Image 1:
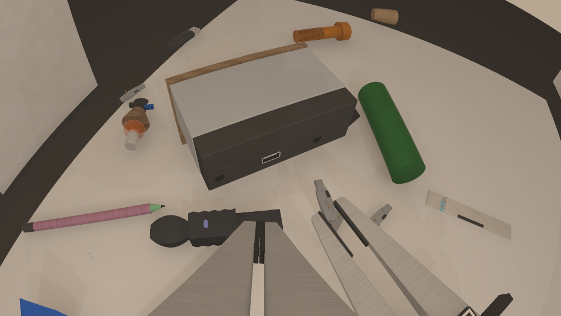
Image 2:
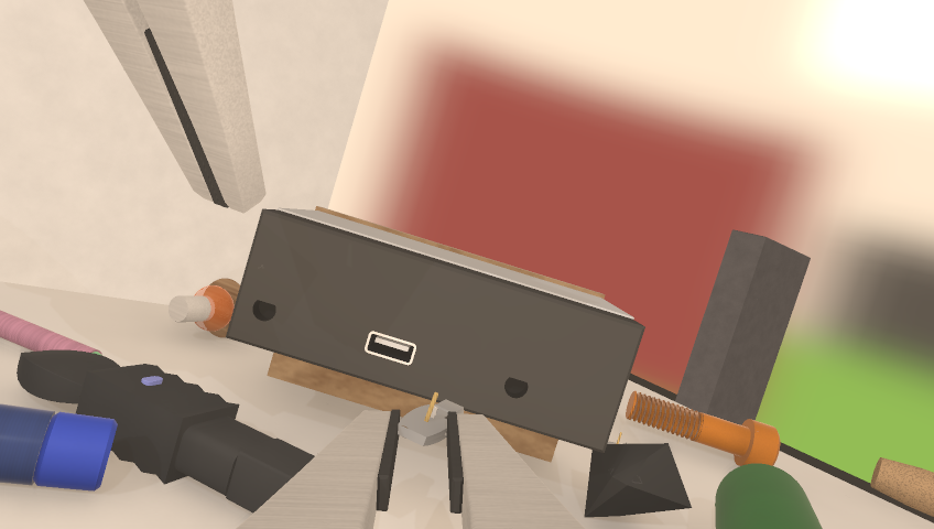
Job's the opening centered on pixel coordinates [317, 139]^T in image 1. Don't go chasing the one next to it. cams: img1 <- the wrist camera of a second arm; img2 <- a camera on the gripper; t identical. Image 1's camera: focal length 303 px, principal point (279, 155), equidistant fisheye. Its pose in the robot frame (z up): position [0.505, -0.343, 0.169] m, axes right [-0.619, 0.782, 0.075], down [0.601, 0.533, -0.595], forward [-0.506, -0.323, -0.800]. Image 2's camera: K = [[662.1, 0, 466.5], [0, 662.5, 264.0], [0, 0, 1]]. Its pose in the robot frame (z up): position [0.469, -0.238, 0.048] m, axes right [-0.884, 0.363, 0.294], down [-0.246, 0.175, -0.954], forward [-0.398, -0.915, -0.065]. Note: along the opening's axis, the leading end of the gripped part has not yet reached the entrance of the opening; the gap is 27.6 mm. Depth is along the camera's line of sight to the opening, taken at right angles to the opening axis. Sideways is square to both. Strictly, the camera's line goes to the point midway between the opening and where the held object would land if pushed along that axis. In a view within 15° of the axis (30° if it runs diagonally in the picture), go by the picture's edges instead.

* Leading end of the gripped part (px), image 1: (317, 180)
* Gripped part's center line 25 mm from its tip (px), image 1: (329, 214)
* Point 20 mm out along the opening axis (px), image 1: (332, 160)
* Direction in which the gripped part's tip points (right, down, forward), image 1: [-0.23, -0.77, 0.59]
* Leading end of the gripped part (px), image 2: (452, 409)
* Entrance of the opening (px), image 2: (516, 386)
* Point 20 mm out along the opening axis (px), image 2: (521, 406)
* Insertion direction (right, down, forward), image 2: [0.01, -0.07, 1.00]
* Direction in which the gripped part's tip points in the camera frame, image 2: [0.25, 0.04, 0.97]
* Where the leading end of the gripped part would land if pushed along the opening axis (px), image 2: (455, 381)
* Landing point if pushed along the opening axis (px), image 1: (296, 150)

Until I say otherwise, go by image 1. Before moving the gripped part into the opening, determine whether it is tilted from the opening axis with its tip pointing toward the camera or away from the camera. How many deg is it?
Away, 9°

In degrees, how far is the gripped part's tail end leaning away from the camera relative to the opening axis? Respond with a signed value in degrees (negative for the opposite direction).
-9

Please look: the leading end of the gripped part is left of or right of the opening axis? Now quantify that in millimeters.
Left, 16 mm

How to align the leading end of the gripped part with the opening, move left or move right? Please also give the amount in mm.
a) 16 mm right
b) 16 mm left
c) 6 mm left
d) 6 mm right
a

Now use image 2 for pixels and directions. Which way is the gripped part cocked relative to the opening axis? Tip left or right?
Right

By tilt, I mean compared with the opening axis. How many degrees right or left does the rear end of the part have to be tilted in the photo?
14° right.
